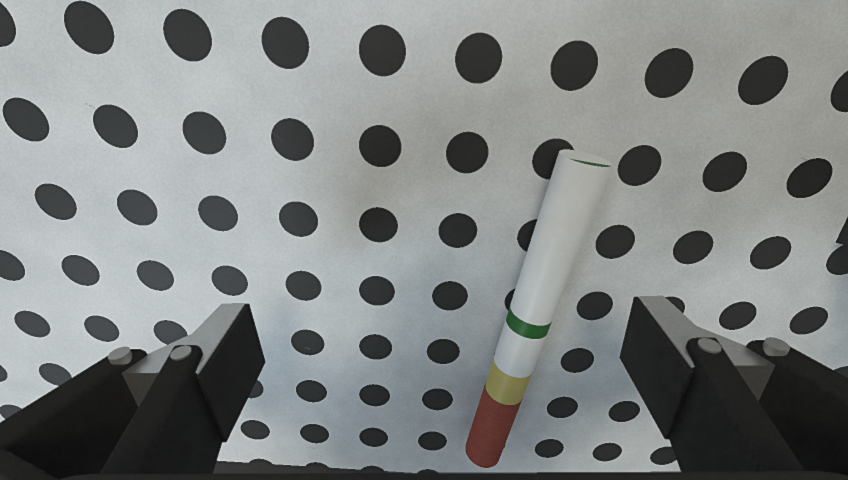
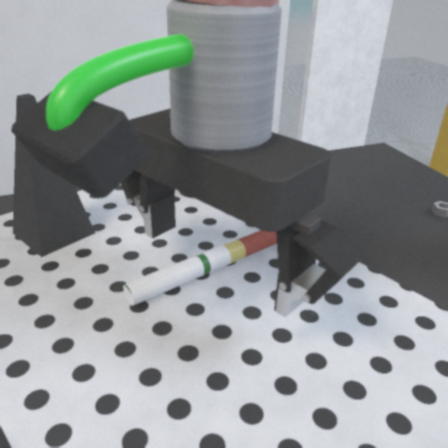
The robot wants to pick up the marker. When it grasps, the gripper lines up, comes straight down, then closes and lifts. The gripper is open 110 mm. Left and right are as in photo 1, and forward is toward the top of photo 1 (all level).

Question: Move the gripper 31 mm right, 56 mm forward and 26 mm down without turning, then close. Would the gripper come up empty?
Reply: Yes.
